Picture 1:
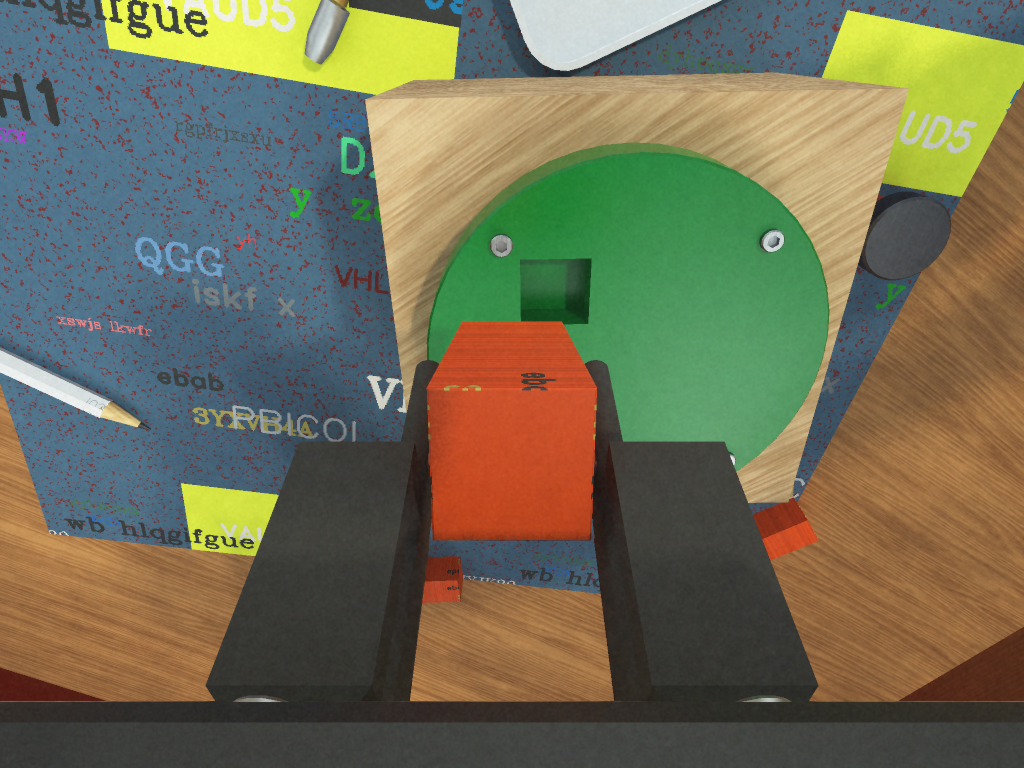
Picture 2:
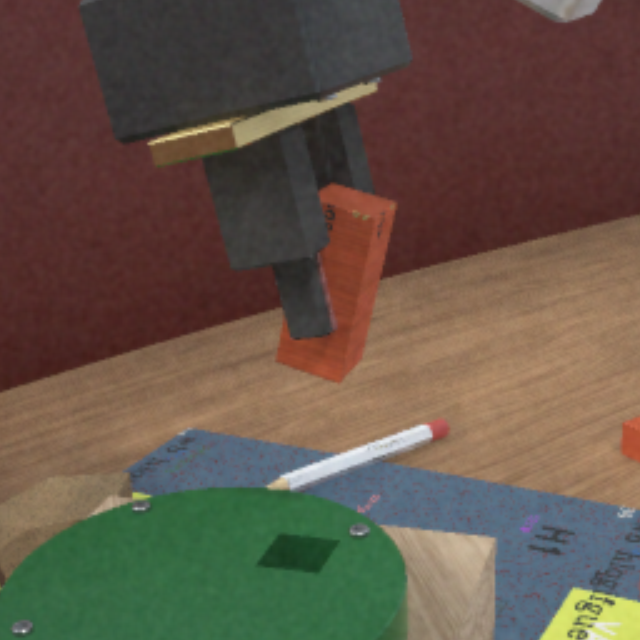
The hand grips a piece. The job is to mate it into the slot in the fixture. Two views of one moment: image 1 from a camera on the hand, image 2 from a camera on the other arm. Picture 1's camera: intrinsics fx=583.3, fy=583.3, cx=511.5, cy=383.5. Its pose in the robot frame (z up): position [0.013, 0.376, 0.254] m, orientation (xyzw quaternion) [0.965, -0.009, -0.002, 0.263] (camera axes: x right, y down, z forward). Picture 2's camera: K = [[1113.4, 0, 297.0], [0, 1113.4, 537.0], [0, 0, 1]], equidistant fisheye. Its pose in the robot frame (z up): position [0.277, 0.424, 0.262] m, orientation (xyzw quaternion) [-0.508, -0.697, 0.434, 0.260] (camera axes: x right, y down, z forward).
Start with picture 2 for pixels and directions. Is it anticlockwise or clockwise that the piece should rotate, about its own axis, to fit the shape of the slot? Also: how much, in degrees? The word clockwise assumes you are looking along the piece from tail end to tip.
1 degree anticlockwise
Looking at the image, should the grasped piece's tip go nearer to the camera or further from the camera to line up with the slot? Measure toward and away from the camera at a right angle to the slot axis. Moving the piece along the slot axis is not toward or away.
Nearer
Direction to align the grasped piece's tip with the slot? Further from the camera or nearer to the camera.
Nearer
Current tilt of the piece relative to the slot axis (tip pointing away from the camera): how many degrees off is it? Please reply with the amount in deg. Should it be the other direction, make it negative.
6
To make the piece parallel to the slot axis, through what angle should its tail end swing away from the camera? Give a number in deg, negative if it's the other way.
6
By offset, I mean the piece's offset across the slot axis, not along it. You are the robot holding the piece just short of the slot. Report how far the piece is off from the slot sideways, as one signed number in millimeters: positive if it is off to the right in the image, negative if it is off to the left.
+10 mm
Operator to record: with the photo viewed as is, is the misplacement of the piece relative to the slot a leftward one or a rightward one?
Rightward
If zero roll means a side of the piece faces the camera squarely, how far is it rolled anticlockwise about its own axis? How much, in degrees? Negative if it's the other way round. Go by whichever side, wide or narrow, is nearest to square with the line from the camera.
-16
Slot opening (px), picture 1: (555, 292)
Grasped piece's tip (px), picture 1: (512, 369)
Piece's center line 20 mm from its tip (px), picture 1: (512, 399)
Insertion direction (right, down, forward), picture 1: [0.00, -0.51, 0.86]
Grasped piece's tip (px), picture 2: (319, 361)
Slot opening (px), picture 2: (298, 552)
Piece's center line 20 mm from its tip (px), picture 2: (333, 294)
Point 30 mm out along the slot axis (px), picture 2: (289, 458)
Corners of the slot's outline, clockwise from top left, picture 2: (279, 533), (340, 540), (318, 573), (254, 565)
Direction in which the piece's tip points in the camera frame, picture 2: [-0.17, 0.81, 0.56]
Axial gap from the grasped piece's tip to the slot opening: 54 mm
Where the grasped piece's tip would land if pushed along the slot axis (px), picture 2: (332, 535)
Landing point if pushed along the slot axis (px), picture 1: (511, 272)
